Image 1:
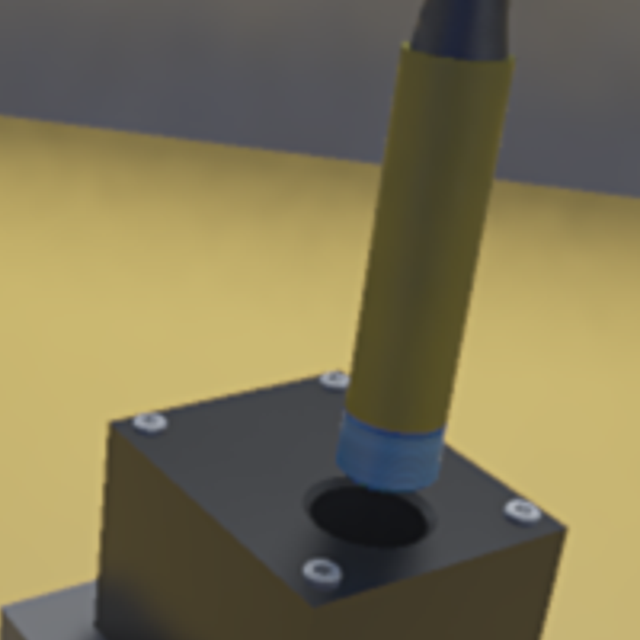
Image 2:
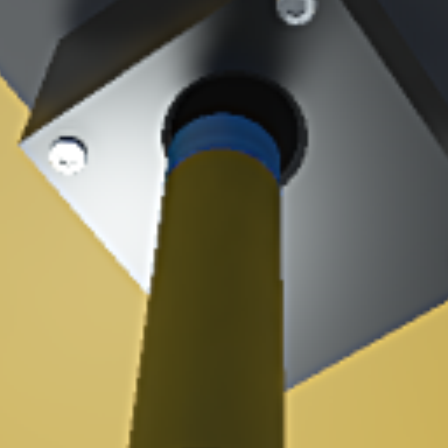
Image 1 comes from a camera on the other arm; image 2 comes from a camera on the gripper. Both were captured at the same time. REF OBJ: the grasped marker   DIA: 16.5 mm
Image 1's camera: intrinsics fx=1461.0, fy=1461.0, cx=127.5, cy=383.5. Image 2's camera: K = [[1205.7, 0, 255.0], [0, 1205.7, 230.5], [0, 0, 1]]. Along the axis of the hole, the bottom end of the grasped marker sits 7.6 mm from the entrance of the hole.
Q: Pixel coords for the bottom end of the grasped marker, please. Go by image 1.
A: [385, 472]

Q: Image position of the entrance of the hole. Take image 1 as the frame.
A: [369, 510]

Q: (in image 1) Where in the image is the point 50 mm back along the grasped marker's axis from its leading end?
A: [437, 171]

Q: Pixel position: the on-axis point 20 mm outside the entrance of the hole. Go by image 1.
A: [387, 403]

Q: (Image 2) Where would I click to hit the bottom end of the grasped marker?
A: [223, 160]

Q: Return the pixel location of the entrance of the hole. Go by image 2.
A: [234, 138]

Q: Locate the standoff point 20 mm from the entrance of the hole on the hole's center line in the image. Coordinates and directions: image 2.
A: [233, 200]

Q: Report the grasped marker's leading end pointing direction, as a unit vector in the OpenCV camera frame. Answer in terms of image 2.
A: [0.01, -0.56, 0.83]

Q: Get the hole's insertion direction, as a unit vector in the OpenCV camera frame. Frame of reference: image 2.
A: [-0.01, -0.49, 0.87]

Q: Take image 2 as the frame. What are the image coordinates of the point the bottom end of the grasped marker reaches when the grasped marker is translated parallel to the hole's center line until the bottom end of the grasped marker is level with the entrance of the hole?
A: [224, 139]

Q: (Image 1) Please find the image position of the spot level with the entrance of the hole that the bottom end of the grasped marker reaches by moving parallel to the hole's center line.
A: [379, 511]

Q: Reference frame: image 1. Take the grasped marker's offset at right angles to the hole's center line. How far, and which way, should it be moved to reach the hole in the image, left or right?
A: 1.5 mm left
